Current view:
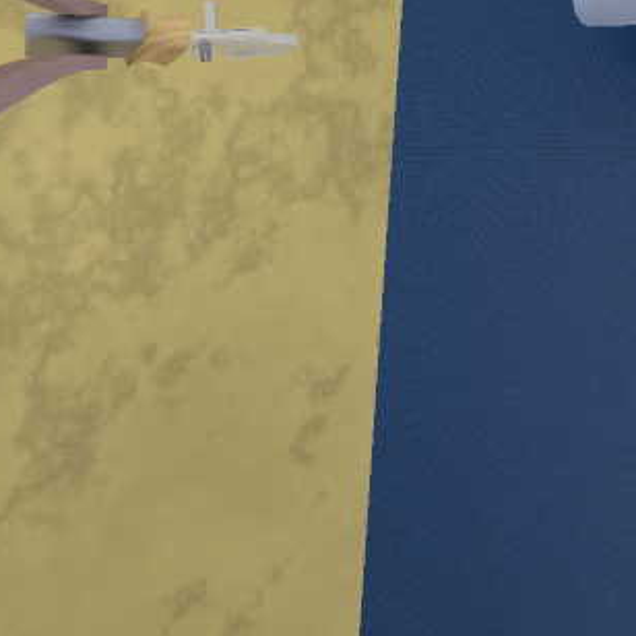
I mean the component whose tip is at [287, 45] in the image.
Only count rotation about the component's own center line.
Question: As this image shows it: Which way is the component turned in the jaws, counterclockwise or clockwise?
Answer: counterclockwise
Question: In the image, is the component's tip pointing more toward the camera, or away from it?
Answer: away
